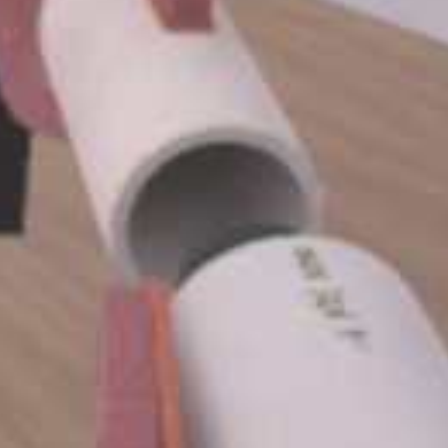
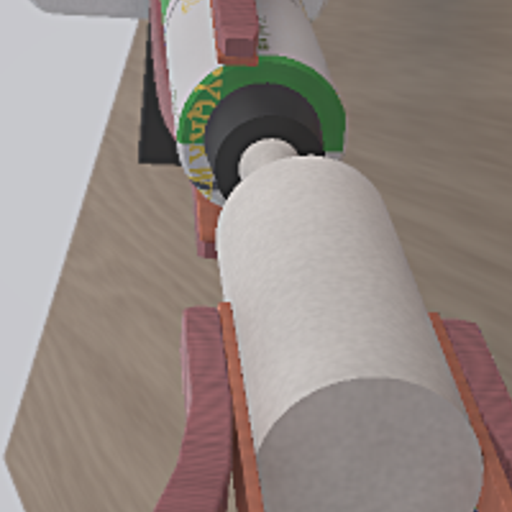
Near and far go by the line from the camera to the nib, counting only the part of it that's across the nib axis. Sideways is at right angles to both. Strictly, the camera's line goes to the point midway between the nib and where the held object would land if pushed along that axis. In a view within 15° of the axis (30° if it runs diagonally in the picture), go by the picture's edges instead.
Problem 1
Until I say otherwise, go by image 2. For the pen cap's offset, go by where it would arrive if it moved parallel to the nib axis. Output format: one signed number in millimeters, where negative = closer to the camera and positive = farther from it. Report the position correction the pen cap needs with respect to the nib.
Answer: -1
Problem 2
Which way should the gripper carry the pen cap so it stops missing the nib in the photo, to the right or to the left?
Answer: It should carry it to the left.
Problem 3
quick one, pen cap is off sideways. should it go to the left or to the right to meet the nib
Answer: to the left
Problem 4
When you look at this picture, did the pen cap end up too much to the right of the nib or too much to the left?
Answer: right
